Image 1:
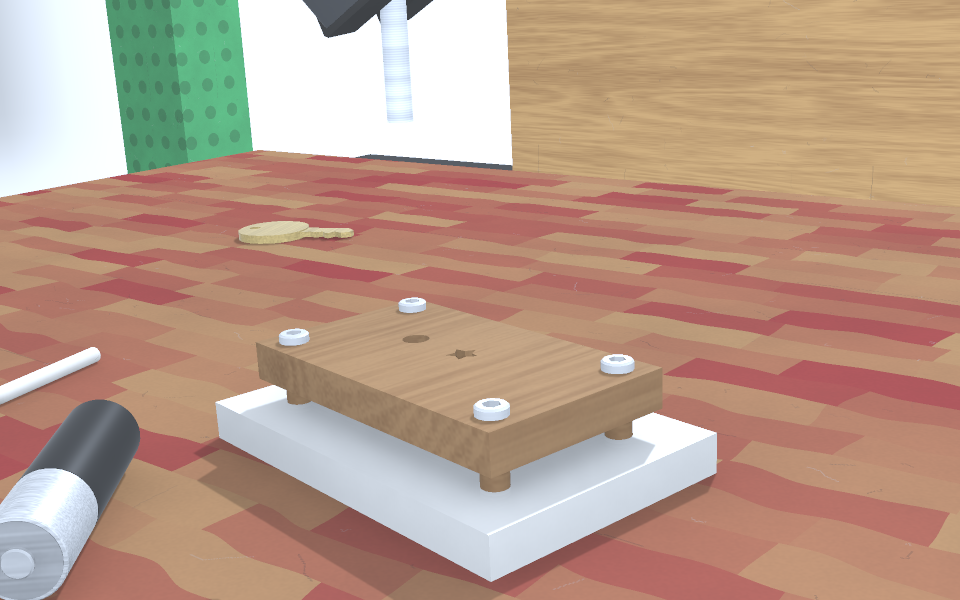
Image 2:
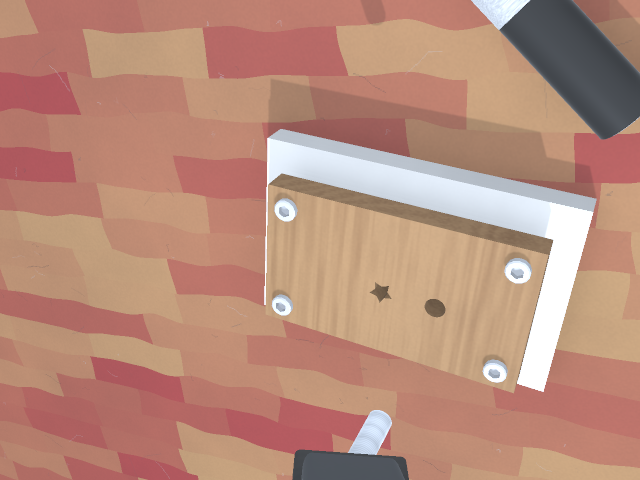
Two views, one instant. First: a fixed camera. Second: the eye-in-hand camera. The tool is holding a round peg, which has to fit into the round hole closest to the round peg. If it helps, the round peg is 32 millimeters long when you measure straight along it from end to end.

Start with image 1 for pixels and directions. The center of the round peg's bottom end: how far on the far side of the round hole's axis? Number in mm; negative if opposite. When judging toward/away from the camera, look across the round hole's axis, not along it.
+0.9

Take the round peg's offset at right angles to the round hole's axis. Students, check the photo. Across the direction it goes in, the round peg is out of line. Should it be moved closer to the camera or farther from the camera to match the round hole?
Closer

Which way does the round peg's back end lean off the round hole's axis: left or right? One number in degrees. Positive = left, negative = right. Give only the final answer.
0
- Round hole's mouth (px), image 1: [415, 338]
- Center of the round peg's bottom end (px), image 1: [400, 121]
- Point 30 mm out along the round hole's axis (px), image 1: [405, 186]
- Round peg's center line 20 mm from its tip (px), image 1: [393, 10]
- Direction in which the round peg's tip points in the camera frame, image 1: [0.05, 0.96, 0.27]
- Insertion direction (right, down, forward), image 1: [0.05, 0.96, 0.27]
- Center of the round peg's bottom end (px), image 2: [380, 419]
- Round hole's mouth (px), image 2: [434, 308]
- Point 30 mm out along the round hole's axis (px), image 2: [395, 380]
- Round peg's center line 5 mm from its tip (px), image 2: [371, 436]
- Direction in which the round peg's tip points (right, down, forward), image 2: [0.41, -0.44, 0.80]
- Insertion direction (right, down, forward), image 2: [0.41, -0.44, 0.80]
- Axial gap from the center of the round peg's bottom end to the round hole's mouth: 42.1 mm
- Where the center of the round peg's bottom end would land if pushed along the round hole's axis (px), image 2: [438, 310]
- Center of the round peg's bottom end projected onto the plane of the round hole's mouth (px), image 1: [414, 337]
